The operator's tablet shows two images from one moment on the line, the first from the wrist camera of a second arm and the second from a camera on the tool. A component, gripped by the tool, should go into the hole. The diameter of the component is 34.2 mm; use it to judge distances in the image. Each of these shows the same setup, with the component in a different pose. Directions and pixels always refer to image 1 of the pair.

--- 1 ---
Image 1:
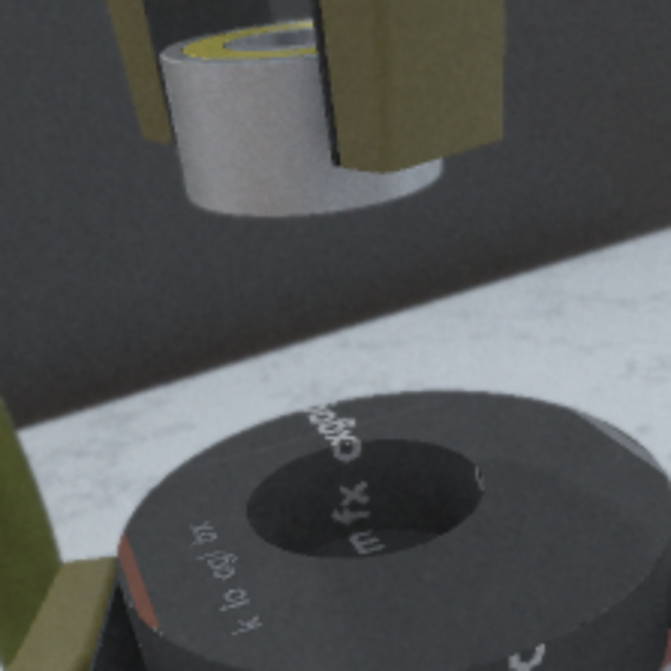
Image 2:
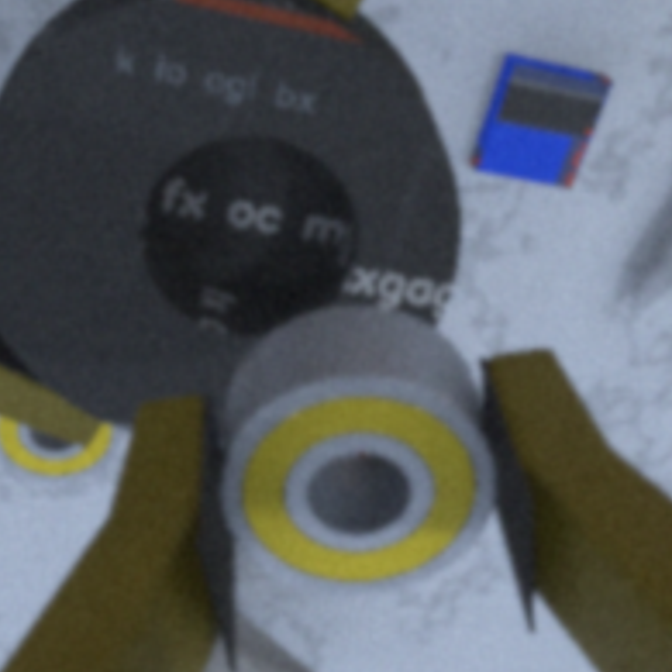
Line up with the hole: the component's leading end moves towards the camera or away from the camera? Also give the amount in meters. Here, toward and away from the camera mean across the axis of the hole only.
towards, 0.0149 m

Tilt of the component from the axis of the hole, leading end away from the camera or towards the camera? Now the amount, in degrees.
away, 2°

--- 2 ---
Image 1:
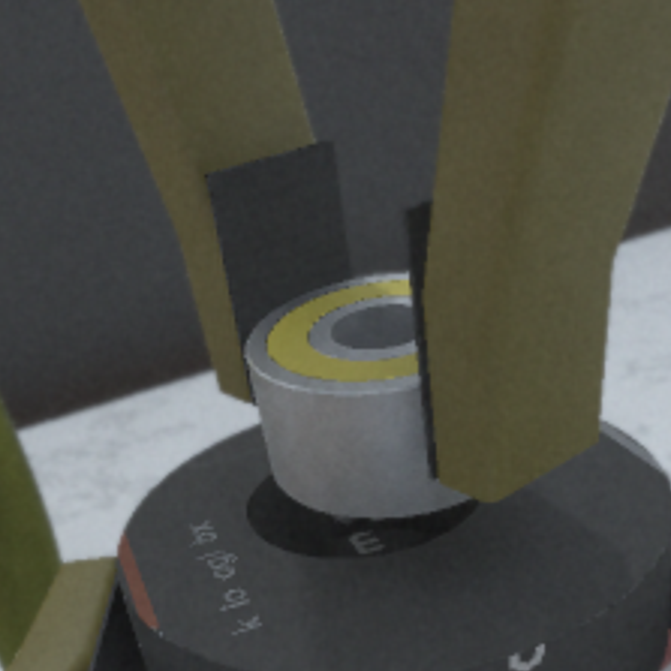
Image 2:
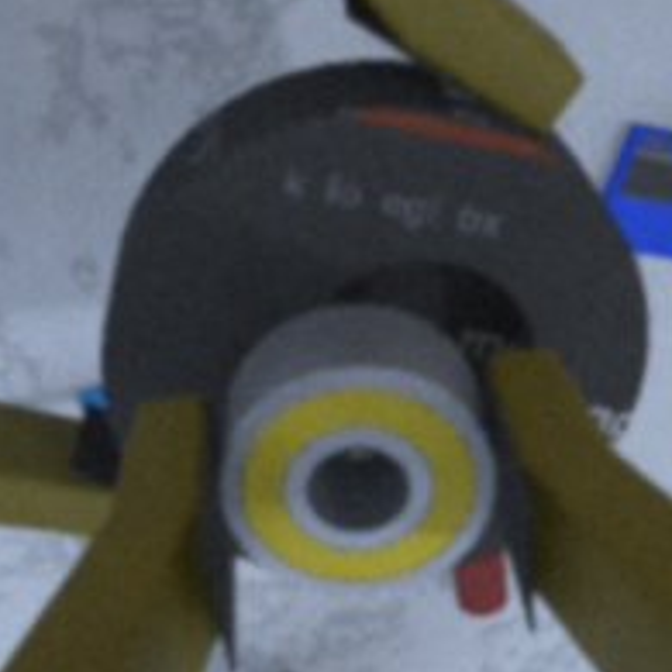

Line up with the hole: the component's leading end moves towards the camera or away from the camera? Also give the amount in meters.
away, 0.0080 m

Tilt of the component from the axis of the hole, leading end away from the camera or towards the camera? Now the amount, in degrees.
away, 4°
